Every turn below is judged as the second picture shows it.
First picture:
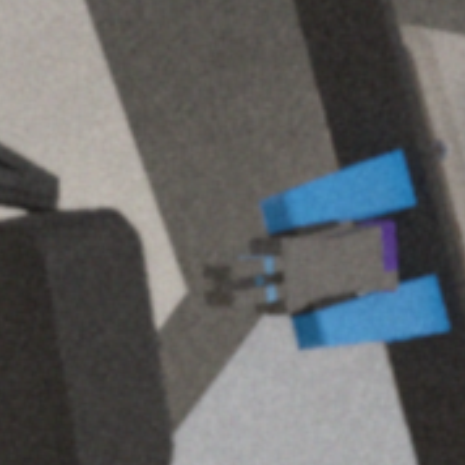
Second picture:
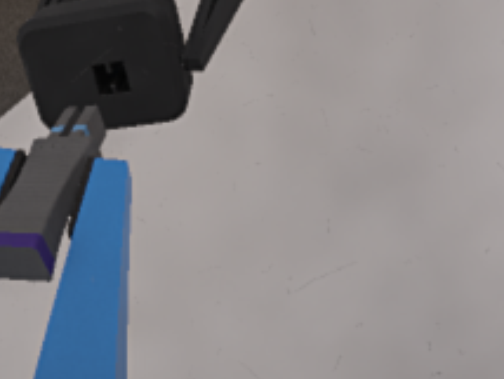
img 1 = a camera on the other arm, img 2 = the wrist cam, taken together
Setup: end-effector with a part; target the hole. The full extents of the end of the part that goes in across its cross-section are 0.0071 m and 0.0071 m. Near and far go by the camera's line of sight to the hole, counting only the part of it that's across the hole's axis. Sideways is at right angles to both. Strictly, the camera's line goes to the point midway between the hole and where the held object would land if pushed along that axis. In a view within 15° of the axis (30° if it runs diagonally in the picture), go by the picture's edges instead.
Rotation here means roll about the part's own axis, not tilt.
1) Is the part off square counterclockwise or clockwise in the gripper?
Counterclockwise
